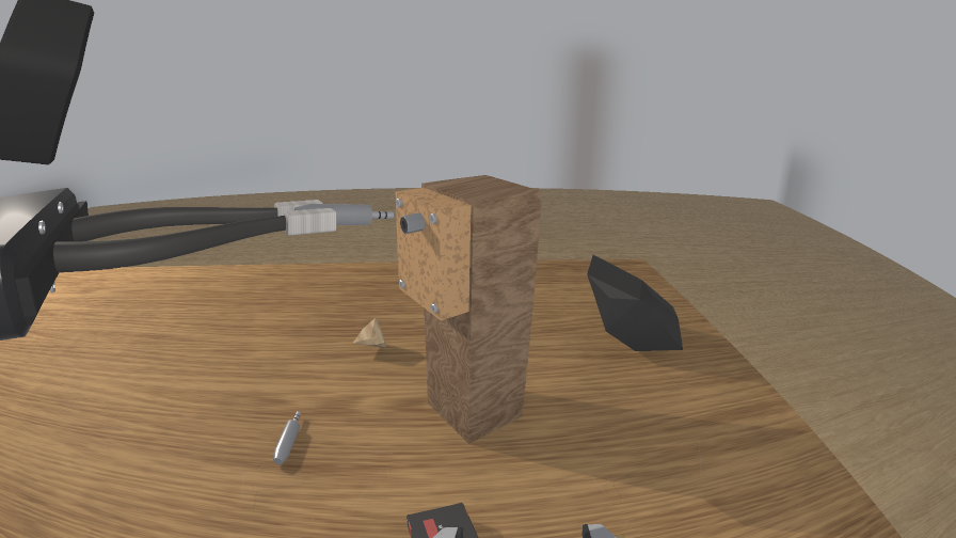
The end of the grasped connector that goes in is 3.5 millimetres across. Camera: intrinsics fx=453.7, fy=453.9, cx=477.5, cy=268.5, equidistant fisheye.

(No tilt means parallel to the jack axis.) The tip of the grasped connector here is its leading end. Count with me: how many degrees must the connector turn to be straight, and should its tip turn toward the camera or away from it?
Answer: 4 degrees, toward the camera.
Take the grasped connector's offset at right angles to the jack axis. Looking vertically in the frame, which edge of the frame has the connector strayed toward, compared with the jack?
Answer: The top edge
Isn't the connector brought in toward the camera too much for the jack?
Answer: Yes
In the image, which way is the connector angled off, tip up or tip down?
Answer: Tip down
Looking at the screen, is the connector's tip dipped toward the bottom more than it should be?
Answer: Yes
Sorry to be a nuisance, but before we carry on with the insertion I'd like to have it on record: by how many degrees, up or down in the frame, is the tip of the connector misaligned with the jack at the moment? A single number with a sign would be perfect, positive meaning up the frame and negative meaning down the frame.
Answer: -10°
